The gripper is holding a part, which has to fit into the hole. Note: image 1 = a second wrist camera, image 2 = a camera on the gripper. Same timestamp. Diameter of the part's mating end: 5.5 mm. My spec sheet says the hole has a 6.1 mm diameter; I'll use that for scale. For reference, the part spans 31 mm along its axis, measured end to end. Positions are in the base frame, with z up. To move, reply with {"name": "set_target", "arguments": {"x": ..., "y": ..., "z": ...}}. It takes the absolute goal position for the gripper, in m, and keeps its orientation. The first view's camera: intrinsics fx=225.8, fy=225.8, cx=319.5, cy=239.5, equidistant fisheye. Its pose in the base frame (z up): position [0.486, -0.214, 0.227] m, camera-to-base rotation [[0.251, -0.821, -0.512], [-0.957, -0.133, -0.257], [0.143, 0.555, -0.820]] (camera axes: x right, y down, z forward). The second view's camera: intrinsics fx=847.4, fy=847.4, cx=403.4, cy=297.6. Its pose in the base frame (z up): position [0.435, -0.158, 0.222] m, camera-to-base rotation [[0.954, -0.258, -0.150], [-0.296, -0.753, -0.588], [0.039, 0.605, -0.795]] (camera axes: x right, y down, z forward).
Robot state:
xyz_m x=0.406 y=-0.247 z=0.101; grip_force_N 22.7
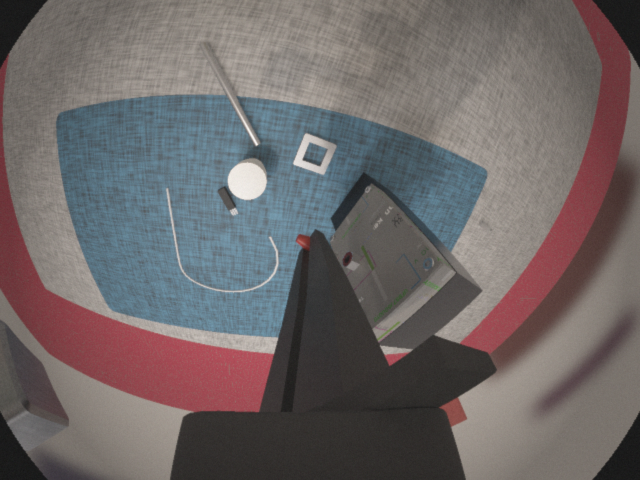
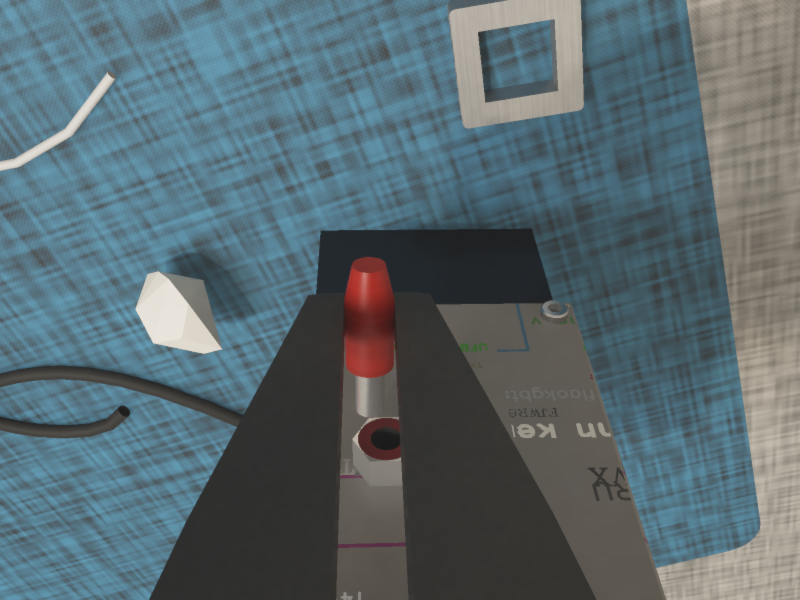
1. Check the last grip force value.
22.7 N
